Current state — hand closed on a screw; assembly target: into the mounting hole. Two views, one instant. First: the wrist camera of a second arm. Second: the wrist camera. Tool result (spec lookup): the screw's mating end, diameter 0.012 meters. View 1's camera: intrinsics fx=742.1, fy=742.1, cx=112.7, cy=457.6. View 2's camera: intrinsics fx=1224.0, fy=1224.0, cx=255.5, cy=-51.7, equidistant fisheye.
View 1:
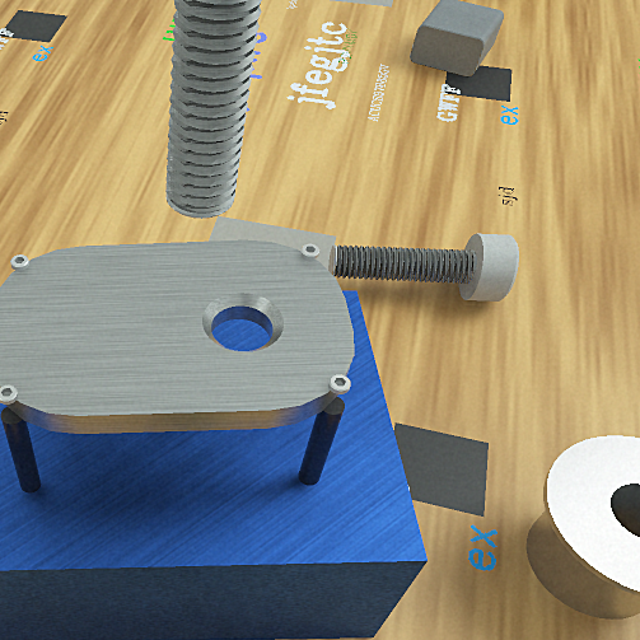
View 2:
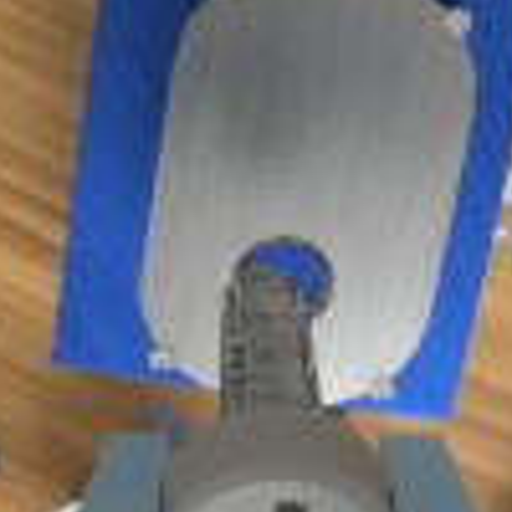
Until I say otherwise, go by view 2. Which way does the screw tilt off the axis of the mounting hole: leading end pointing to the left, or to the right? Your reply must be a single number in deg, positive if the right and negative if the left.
-1

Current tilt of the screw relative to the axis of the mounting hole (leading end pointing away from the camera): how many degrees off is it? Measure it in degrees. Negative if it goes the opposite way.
-2

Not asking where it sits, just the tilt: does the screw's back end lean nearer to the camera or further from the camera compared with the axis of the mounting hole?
further

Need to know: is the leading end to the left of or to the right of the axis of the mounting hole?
left

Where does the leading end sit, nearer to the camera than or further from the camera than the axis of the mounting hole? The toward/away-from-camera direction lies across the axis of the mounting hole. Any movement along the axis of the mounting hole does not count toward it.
nearer
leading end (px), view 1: [199, 198]
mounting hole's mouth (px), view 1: [242, 321]
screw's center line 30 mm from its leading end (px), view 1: [217, 8]
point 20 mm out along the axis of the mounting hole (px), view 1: [253, 247]
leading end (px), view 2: [264, 302]
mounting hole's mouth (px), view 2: [283, 283]
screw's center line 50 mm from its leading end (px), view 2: [275, 508]
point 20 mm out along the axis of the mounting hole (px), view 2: [286, 333]
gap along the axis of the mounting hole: 36 mm
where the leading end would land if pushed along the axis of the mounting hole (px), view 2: [263, 216]
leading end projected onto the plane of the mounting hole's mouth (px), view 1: [190, 341]

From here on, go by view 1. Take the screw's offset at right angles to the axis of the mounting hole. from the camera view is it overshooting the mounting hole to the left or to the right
to the left

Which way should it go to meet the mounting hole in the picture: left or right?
Right

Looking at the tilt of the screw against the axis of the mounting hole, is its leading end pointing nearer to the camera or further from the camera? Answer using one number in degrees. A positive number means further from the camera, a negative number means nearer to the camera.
-1
